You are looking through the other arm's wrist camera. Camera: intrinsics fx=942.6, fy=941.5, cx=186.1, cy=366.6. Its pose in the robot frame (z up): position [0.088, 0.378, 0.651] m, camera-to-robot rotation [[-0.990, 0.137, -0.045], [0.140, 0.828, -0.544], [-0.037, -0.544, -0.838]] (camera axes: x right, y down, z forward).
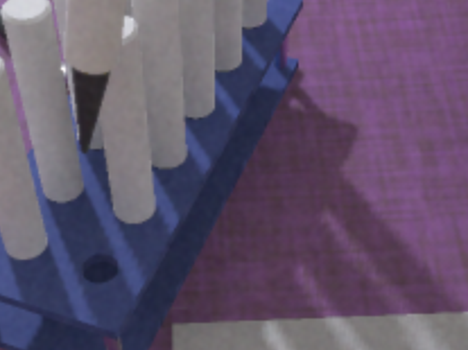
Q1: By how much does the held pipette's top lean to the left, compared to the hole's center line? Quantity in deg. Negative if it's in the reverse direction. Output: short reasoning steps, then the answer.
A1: Leading end at [84, 150]
30 mm back along its center line: [92, 47]
If it were straight, that would be at [66, 49]
The difference has a component of 26.2 px to the right
At about 4.57 px/mm, that's 26.2 / 4.57 = 5.7 mm
Its top leans asin(5.7 / 30) = 11° that way, so its leading end points to the left
Answer: -11

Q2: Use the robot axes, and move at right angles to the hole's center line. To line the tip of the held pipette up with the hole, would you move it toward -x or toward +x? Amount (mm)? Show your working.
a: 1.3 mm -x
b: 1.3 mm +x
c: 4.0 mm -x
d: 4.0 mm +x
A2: Move to the right ≈ -1.3 mm, along [-1.00, -0.04, 0.00]
Move further from the camera ≈ 1.0 mm, along [0.04, -1.00, 0.00]
x: -1.3 × -1.0 + 1.0 × 0.04 = 1.3 mm
Answer: b

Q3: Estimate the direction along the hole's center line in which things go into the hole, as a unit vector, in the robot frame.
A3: [0.00, 0.00, -1.00]

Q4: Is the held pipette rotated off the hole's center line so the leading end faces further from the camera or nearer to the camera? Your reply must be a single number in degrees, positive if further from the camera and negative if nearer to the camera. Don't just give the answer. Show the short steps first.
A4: If it were straight, the held pipette would be seen about 47° from end-on
It's seen about 48° from end-on
Its top leans 48 - 47 = 1° further from the camera, so its leading end points nearer to the camera
Answer: -1

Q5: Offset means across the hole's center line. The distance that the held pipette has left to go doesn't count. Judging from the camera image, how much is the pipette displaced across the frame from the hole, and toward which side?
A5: 1.3 mm toward the right

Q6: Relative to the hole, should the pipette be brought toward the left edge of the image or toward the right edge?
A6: It should be brought toward the left edge.

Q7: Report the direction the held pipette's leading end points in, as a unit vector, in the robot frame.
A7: [0.19, 0.01, -0.98]

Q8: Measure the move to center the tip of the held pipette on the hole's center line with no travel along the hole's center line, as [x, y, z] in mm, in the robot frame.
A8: [1.3, -0.9, 0.0]

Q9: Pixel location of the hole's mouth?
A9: [100, 268]

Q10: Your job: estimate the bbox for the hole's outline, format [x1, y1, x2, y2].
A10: [81, 253, 118, 283]

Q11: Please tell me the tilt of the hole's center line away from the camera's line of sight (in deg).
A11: 40

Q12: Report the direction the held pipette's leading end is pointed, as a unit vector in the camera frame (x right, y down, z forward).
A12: [-0.15, 0.57, 0.81]

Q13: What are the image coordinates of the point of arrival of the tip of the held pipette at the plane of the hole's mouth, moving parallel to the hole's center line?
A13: [105, 270]

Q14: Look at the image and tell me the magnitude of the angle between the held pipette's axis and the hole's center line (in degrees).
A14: 11
